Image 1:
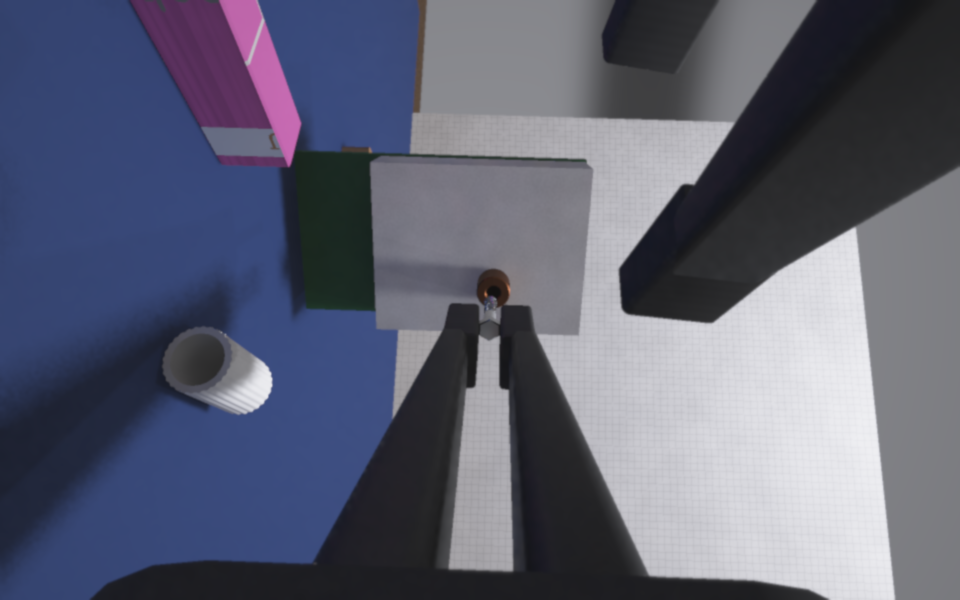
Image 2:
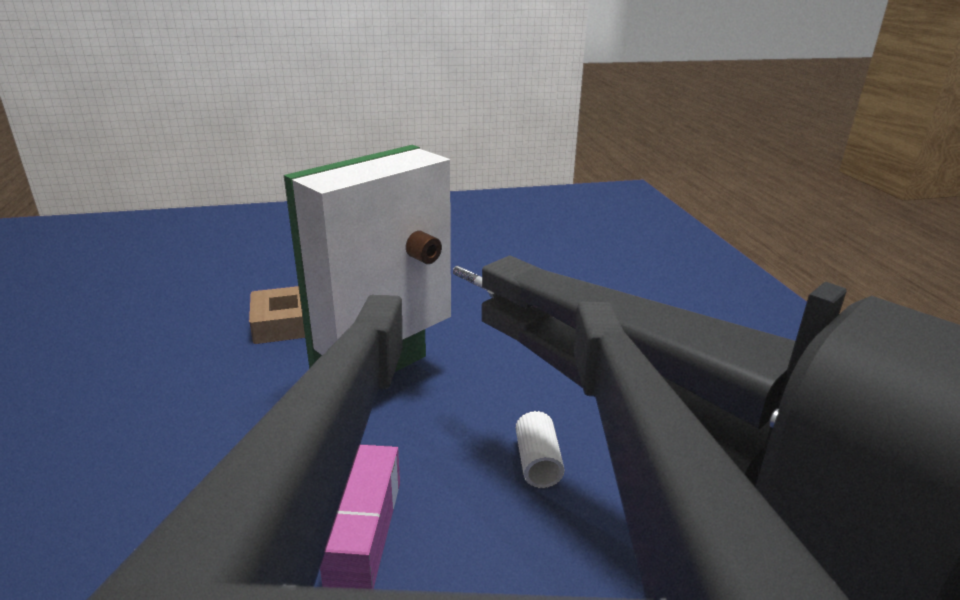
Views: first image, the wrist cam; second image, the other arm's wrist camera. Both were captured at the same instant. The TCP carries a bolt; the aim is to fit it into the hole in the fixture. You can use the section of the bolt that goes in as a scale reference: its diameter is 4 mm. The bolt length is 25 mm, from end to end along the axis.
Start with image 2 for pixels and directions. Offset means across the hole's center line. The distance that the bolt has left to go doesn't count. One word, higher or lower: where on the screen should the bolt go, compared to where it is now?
higher

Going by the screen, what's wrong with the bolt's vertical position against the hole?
It's low

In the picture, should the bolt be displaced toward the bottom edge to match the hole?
No

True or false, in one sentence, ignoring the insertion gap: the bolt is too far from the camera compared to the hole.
False, it is not too far from the camera.

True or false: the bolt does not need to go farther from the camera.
False
